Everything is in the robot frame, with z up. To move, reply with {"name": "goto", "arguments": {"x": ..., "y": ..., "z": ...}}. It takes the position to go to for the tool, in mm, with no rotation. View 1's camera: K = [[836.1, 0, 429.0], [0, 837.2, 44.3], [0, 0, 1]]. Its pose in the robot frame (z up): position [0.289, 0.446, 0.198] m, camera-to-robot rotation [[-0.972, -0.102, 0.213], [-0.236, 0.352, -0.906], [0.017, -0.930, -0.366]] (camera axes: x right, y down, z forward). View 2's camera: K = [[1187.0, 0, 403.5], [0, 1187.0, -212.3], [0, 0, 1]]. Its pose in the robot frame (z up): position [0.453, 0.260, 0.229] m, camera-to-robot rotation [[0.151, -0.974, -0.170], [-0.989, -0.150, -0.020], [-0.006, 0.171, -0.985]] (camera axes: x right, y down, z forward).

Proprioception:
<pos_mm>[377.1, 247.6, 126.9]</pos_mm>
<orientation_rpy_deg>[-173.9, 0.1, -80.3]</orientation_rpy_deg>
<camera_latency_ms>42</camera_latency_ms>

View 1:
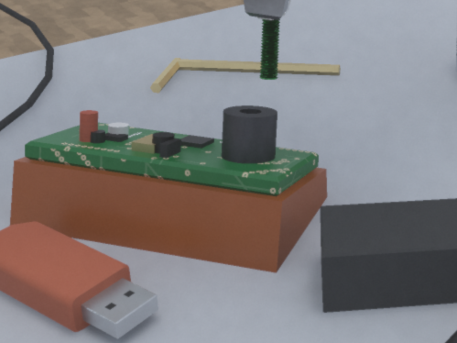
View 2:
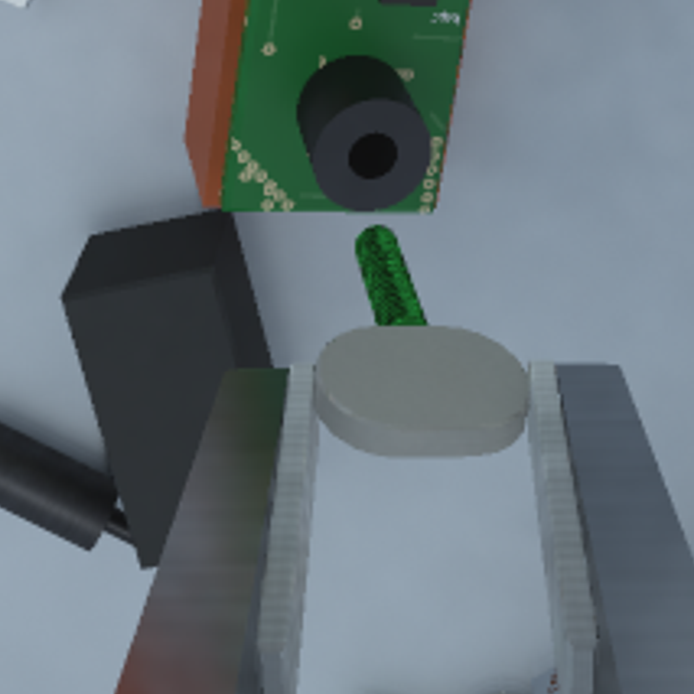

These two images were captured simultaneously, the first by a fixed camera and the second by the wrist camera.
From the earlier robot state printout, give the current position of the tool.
[377.1, 247.6, 126.9]
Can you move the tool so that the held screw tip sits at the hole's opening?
{"name": "goto", "arguments": {"x": 382.4, "y": 249.0, "z": 116.8}}
